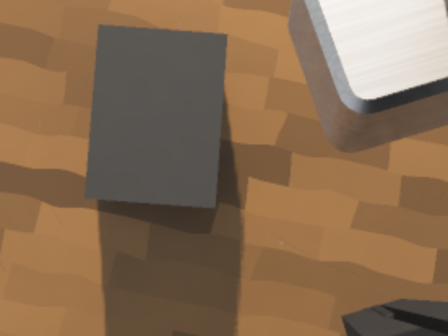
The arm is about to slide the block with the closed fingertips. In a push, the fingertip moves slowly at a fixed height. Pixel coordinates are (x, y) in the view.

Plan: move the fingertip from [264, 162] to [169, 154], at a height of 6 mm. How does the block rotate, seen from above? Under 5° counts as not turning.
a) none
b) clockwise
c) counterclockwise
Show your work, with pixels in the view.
In the view, it goes mostly left.
The center of mass is at [157, 120]. Projected to the push's height, it's at [158, 124].
The push's line passes below the center of mass.
Pushing left, below the center of mass, turns it clockwise.
Answer: b
